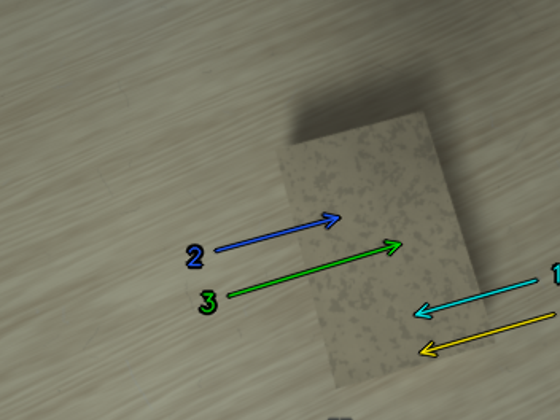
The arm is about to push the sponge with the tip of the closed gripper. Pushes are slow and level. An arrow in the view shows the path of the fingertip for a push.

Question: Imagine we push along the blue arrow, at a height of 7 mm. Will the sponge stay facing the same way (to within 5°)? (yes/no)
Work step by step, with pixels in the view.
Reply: The push goes from (216, 250) to (337, 217).
In the view, it goes mostly right.
The center of mass is at (381, 247).
The push's line passes above the center of mass.
Pushing right, above the center of mass, turns it clockwise.
Answer: no
